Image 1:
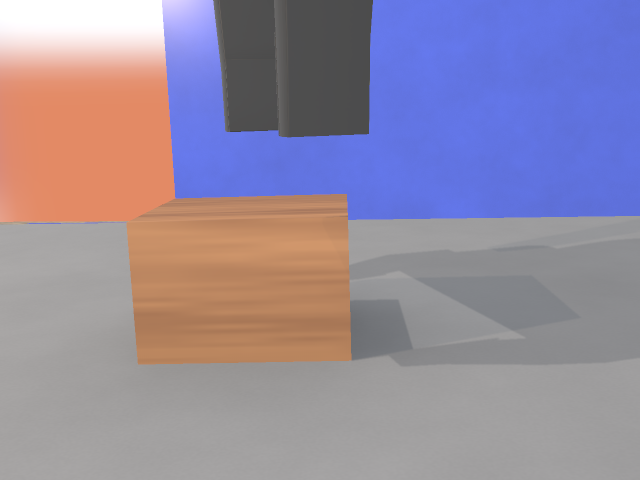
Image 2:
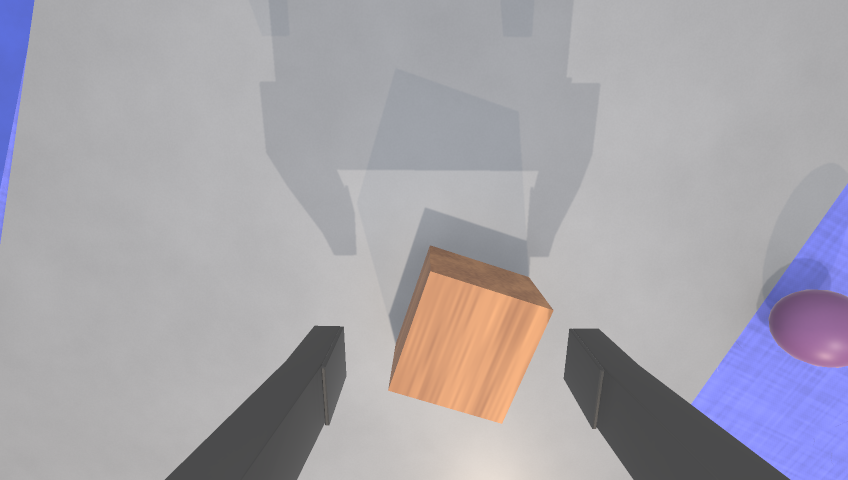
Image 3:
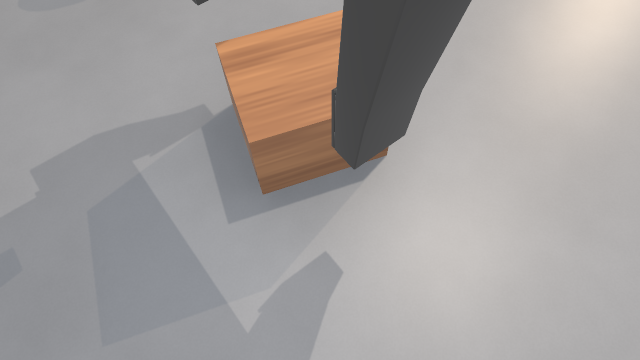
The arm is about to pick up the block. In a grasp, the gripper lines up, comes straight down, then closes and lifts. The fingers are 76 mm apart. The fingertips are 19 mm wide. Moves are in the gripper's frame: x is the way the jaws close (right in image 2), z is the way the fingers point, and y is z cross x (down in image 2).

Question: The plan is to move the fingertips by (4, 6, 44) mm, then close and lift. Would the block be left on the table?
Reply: No.

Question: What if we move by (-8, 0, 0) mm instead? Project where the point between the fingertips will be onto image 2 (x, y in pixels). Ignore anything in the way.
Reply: (430, 352)

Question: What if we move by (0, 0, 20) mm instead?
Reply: (451, 325)
